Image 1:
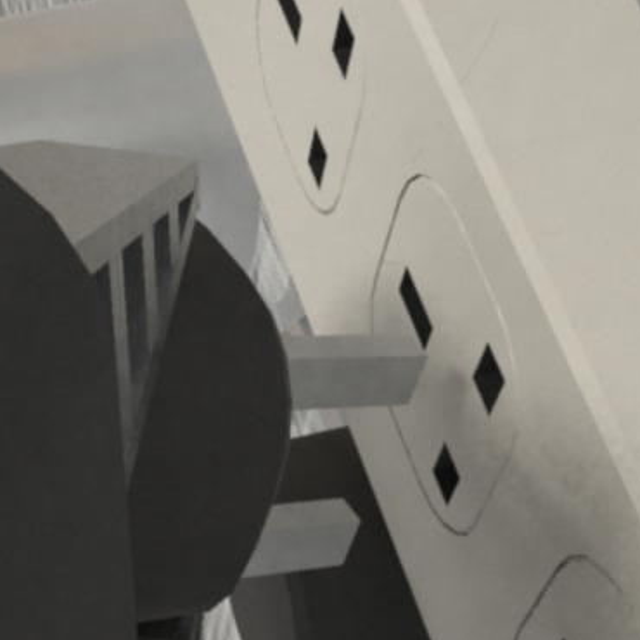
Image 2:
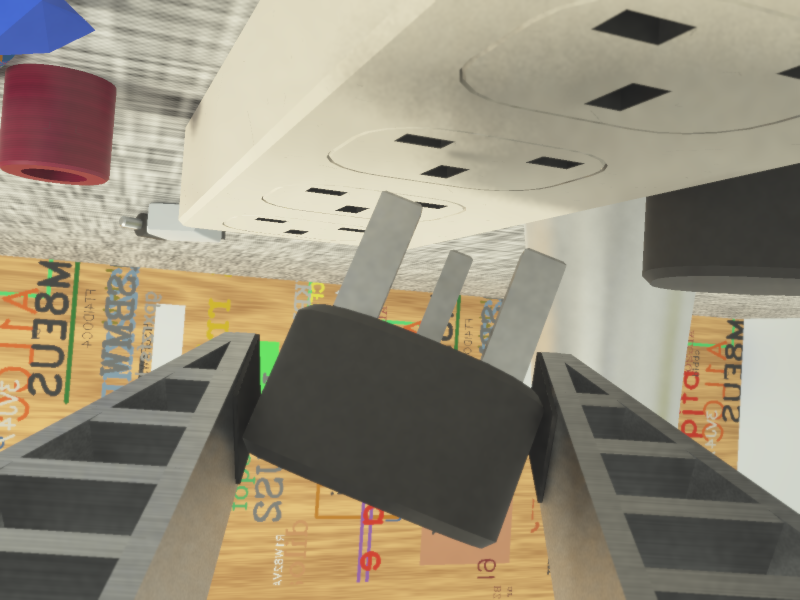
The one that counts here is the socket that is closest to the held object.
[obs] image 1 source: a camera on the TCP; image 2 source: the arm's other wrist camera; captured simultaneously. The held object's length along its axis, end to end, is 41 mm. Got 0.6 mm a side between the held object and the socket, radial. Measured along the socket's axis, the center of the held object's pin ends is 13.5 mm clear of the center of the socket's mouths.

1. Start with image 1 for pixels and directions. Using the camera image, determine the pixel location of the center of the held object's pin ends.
(335, 402)
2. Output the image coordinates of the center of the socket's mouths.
(437, 360)
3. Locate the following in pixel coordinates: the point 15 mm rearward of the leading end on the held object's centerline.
(219, 407)
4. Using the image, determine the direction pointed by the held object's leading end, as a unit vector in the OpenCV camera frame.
[0.73, -0.02, 0.68]
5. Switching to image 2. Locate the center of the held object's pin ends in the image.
(465, 246)
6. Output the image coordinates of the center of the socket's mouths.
(463, 163)
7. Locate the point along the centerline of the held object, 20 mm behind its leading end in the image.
(418, 364)
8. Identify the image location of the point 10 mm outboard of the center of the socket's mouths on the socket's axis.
(459, 226)
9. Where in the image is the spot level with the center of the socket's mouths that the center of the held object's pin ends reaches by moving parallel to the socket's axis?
(470, 161)
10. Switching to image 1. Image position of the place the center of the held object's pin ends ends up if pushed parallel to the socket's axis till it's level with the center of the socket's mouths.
(444, 378)
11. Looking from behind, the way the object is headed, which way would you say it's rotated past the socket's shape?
Counterclockwise.
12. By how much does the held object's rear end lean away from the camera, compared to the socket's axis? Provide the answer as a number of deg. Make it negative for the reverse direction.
-19
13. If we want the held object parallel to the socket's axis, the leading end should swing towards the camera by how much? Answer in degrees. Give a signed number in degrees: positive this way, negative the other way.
+19
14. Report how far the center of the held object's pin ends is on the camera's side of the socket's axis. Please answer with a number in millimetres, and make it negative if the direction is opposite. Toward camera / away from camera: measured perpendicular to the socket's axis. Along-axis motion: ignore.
+1
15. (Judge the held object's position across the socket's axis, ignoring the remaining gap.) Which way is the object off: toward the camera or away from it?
Toward the camera, 1 mm.
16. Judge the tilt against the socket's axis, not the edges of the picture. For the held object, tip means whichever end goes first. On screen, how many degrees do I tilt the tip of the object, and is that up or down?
8°, up
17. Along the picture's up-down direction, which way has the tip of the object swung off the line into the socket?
Downward
